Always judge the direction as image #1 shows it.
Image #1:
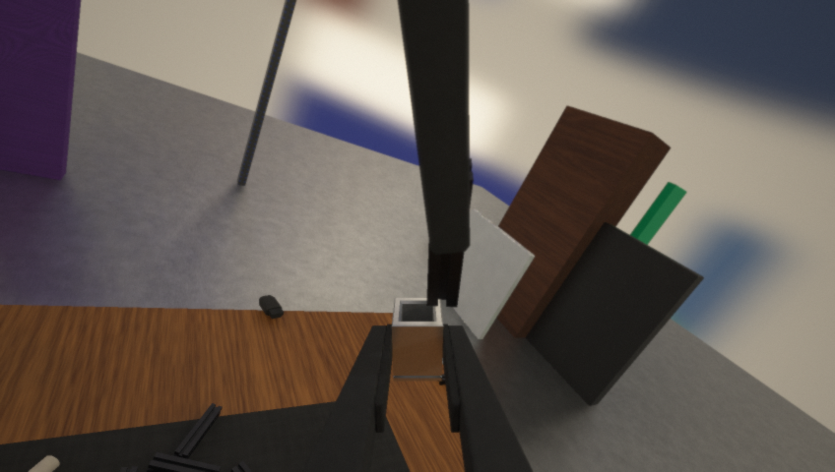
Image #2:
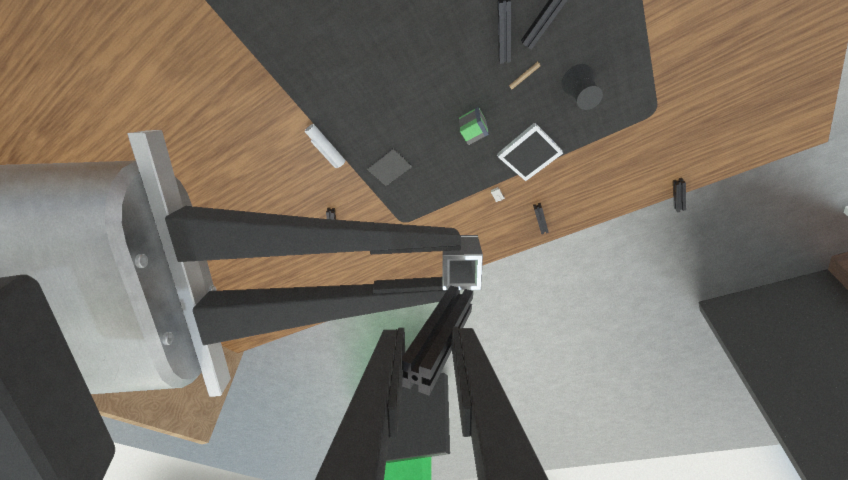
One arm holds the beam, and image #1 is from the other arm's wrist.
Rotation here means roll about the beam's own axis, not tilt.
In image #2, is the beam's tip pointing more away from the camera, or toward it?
Away
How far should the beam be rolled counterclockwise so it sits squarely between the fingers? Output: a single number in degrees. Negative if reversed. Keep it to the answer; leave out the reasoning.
3
